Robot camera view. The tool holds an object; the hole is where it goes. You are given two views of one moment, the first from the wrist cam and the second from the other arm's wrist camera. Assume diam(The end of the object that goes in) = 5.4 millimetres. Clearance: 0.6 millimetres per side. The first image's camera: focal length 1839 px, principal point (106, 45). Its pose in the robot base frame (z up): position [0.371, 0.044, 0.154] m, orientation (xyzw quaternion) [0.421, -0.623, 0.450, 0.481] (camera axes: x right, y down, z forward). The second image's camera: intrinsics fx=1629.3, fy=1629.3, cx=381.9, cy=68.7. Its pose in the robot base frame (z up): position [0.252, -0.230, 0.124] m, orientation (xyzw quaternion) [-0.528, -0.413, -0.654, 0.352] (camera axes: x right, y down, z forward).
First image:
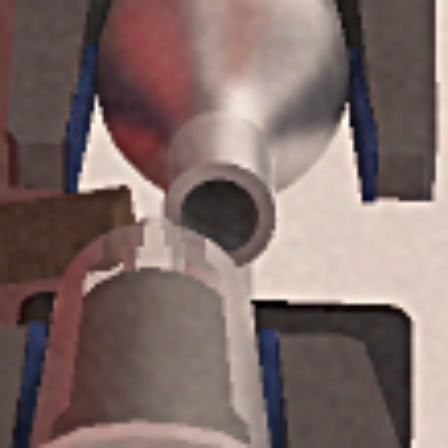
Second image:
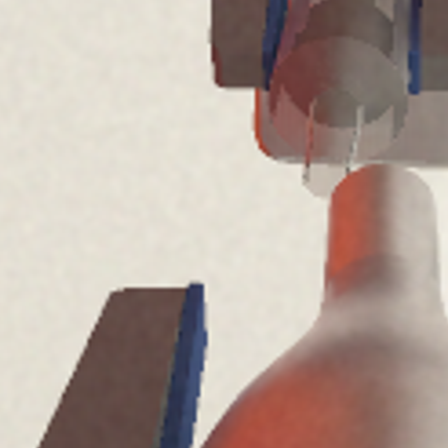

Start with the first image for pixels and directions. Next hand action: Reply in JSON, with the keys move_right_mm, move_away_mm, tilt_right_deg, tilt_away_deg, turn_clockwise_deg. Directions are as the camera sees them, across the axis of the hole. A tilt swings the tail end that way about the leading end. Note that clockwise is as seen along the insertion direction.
{"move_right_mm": 5.2, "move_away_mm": -0.3, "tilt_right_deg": -2, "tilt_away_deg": 1, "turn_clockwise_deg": 0}
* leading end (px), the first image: (154, 240)
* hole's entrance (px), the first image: (218, 216)
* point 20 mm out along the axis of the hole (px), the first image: (216, 305)
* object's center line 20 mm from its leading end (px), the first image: (152, 330)
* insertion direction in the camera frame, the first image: [0.07, -0.24, 0.97]
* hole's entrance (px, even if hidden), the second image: (382, 211)
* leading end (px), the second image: (326, 178)
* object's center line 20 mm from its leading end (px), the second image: (339, 92)
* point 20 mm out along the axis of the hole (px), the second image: (382, 114)
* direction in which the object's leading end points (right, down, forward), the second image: [-0.03, 0.38, -0.92]
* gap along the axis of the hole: 6 mm
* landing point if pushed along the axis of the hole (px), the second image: (324, 210)
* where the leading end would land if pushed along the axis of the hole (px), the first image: (157, 216)

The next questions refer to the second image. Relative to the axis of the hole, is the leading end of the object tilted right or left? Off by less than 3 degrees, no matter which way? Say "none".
none

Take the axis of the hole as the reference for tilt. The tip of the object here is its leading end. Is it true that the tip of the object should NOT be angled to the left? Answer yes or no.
yes
